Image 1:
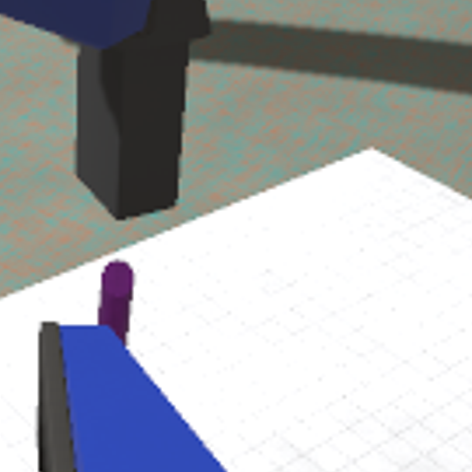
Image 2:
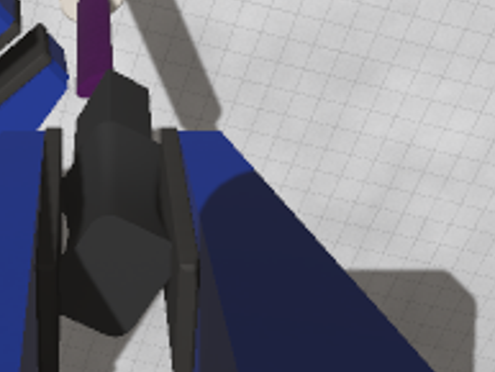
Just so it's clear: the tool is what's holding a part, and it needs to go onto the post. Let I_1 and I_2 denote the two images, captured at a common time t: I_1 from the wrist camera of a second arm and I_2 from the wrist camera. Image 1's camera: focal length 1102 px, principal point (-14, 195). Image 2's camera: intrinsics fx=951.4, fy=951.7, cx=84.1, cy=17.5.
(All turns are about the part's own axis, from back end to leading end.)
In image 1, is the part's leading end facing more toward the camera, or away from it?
away

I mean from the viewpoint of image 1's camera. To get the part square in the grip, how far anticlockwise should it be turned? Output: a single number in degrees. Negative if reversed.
29
